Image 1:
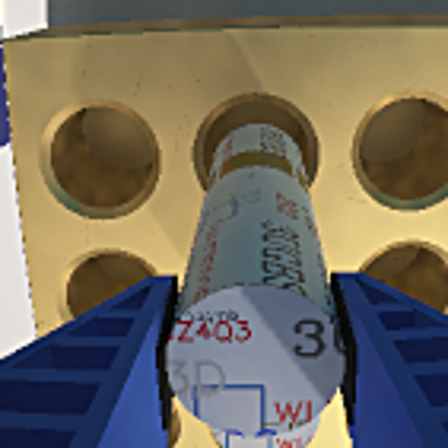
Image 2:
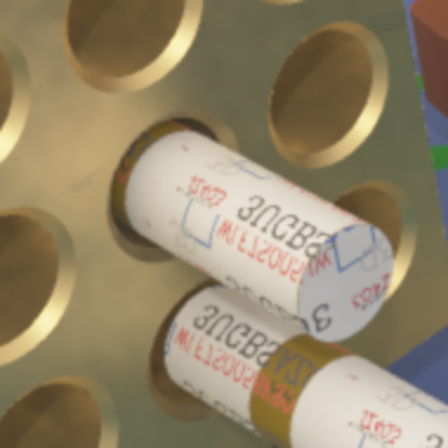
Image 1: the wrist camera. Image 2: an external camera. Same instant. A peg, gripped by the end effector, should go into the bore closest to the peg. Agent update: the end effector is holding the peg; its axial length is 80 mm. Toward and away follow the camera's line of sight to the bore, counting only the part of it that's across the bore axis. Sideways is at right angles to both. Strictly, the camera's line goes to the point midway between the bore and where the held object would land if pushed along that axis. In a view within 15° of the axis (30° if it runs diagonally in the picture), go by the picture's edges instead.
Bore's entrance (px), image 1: [256, 156]
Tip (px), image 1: [257, 167]
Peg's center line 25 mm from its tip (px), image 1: [257, 204]
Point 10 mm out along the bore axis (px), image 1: [256, 168]
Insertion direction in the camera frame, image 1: [0.00, -0.25, 0.97]
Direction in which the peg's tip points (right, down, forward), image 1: [0.02, -0.25, 0.97]
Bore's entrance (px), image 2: [212, 347]
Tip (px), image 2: [210, 337]
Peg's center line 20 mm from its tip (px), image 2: [282, 380]
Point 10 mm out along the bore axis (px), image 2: [247, 369]
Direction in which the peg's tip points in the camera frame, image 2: [-0.73, -0.20, 0.66]
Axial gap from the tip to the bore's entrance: 0.3 mm
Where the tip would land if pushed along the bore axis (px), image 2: [209, 336]
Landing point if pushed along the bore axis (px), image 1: [257, 167]
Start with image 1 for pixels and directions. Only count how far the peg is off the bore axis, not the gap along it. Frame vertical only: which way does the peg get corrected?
Toward the top
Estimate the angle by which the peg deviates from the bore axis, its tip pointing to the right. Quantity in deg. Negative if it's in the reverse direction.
1
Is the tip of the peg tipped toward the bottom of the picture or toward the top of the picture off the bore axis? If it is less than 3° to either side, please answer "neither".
neither
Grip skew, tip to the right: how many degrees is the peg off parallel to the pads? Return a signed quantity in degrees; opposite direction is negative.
1
